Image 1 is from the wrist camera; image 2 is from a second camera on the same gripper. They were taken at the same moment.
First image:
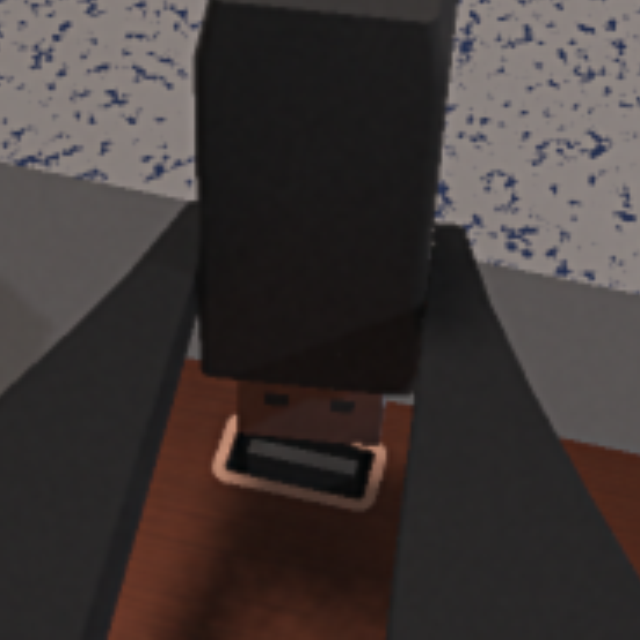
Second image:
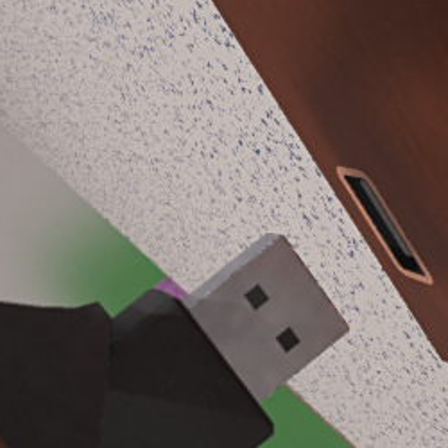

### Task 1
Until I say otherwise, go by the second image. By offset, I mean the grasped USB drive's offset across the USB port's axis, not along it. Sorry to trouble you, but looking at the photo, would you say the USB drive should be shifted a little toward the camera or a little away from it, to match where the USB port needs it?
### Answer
away
